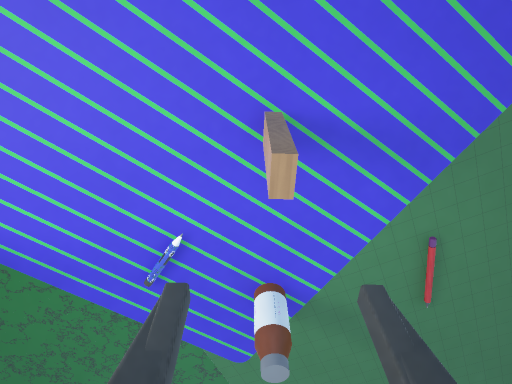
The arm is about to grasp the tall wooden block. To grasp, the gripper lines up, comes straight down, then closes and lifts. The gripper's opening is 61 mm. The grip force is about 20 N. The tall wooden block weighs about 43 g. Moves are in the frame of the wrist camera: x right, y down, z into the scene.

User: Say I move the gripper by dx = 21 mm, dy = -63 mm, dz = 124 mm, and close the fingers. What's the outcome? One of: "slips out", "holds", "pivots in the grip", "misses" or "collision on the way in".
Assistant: holds
